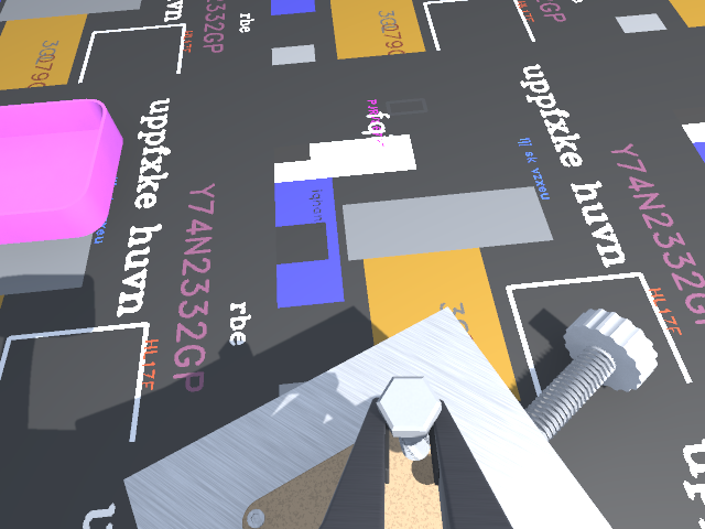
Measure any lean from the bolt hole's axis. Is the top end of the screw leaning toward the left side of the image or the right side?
Left side
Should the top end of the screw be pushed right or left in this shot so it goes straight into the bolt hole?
Right.
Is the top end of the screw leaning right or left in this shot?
Left.
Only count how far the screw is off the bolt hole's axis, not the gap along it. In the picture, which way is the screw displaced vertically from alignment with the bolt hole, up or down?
Up
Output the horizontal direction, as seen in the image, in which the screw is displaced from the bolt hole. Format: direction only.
left
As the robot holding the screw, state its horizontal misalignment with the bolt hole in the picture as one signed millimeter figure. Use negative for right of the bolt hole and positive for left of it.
+4.0 mm
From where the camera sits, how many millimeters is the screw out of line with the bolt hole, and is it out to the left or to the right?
4.0 mm, to the left
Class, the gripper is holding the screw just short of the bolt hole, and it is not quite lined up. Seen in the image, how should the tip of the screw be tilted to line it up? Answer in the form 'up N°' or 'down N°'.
up 3°
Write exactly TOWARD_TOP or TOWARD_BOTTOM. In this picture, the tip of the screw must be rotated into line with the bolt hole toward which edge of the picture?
TOWARD_TOP
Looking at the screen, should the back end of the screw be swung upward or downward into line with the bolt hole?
downward
